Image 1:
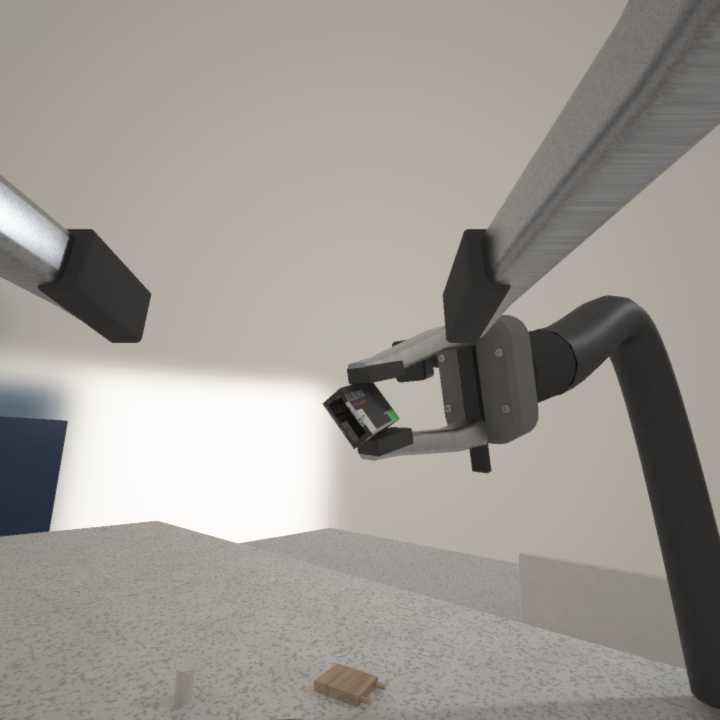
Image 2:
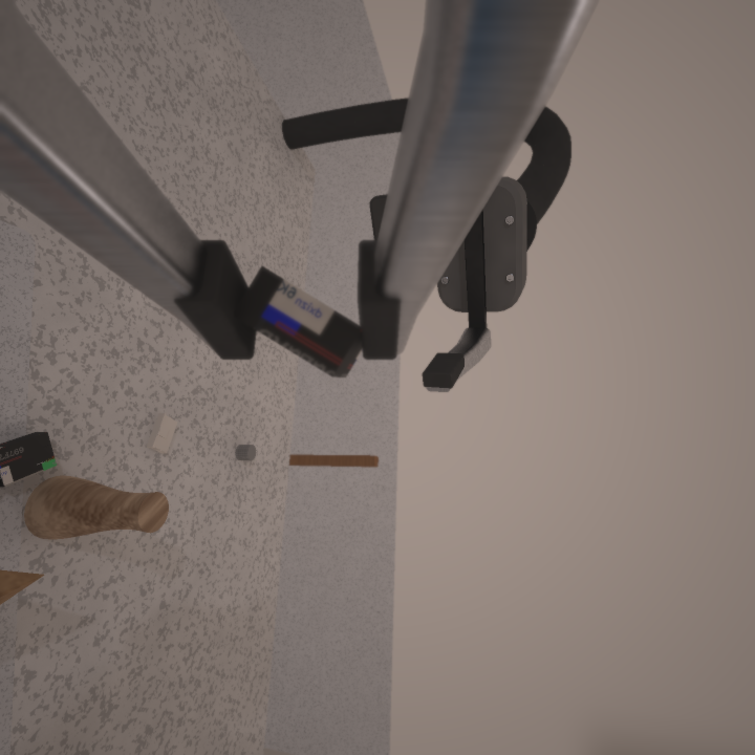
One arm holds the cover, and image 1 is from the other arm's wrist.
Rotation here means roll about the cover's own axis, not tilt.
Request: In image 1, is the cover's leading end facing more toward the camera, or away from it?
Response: Toward
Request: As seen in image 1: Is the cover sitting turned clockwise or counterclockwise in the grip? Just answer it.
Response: Counterclockwise
